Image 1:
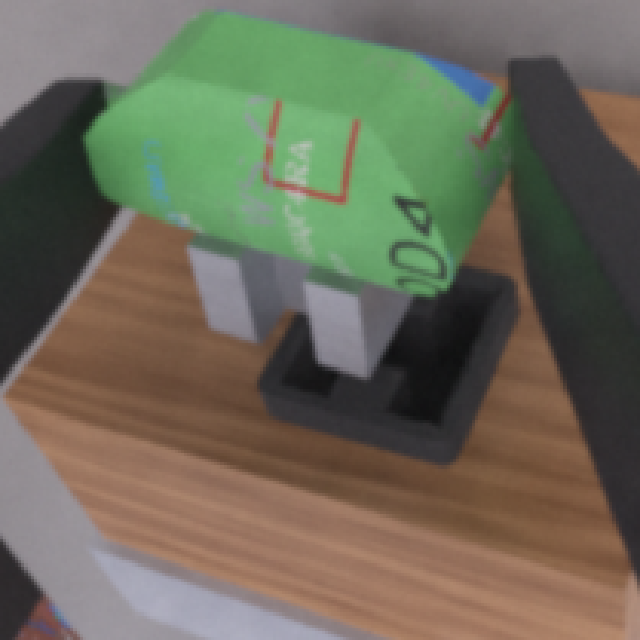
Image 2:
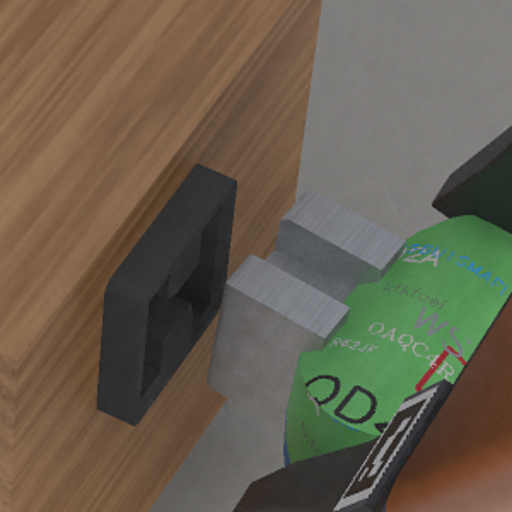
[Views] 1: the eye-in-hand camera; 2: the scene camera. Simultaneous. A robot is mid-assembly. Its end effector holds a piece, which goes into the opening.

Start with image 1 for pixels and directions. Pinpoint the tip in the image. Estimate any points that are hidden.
(327, 294)

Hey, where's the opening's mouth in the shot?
(388, 332)

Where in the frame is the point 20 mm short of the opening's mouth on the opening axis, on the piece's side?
(364, 237)

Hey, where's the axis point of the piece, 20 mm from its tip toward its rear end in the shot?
(310, 188)

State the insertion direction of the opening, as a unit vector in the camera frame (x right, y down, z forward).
[0.14, 0.66, 0.74]

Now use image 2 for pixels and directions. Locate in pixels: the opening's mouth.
(185, 303)

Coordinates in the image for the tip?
(255, 286)

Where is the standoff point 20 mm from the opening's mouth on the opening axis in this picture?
(306, 357)

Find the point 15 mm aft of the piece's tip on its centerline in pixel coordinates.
(341, 334)

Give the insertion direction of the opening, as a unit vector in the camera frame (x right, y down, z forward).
[-0.87, -0.40, 0.28]

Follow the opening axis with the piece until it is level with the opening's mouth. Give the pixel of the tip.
(209, 266)

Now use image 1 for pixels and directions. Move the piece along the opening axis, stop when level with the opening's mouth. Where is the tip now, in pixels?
(338, 328)

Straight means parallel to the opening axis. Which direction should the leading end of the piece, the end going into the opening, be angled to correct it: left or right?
right

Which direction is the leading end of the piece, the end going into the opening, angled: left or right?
left

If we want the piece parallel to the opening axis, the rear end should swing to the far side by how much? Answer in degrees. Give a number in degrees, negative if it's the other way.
0

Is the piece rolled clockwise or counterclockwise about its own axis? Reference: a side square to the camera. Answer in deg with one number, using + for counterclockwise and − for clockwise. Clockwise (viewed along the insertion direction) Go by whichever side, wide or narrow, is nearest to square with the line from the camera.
-33

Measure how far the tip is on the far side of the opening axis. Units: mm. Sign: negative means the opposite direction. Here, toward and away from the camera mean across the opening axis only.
3.2

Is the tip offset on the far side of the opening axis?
yes

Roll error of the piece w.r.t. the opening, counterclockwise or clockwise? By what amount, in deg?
1° clockwise

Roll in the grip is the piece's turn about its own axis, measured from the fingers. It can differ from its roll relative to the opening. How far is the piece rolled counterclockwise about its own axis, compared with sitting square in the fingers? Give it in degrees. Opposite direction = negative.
-23

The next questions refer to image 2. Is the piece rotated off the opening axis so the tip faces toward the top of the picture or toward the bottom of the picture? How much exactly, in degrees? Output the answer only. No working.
5° up

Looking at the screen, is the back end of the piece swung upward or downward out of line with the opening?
downward
